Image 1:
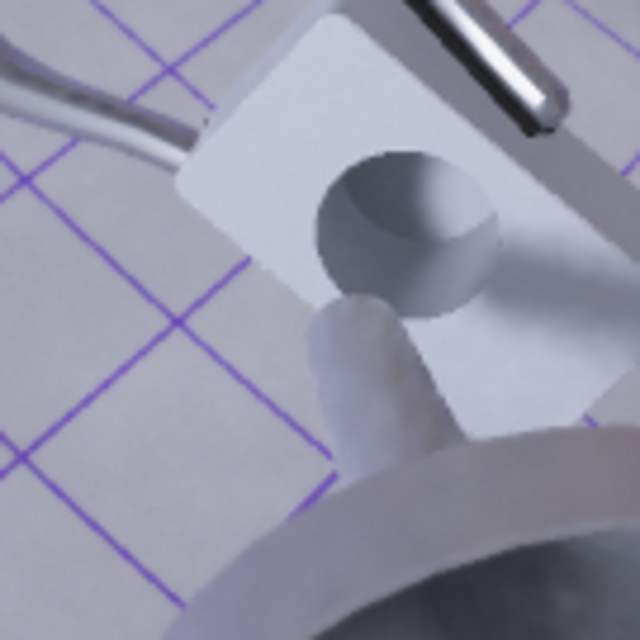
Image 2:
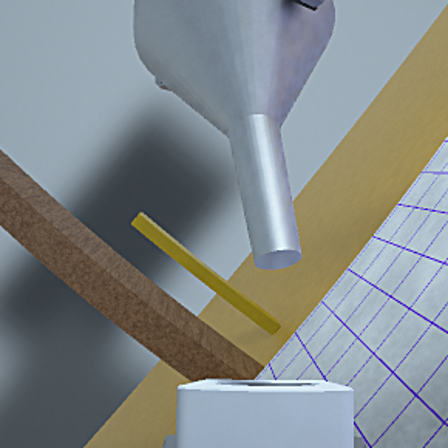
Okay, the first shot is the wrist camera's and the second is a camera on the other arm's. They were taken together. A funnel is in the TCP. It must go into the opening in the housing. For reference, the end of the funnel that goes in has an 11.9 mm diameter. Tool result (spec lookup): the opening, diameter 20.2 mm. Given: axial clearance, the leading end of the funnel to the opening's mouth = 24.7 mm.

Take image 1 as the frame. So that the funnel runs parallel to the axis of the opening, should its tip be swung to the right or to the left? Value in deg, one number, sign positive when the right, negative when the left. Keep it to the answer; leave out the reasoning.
+16
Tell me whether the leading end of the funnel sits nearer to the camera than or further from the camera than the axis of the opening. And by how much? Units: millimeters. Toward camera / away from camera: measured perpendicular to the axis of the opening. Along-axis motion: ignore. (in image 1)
0.9 mm further
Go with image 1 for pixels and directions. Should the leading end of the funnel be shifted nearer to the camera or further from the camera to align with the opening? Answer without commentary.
Nearer
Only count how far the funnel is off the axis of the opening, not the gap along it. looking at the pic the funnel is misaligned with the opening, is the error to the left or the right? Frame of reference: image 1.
to the left
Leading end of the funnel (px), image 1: [355, 338]
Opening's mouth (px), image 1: [407, 237]
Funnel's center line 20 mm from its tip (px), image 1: [396, 443]
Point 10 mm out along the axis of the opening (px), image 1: [399, 275]
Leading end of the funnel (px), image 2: [278, 260]
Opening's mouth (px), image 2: [266, 384]
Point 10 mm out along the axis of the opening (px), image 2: [267, 334]
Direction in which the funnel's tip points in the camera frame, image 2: [0.17, 0.79, -0.59]
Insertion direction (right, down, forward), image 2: [-0.01, 0.91, -0.41]
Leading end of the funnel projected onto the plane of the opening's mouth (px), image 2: [277, 384]
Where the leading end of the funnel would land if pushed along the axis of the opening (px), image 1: [381, 238]
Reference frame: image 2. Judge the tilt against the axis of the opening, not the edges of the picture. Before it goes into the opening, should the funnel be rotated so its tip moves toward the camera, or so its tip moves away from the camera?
It should be rotated so its tip moves away from the camera.
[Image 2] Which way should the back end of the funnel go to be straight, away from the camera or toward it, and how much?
Toward the camera, 13 degrees.
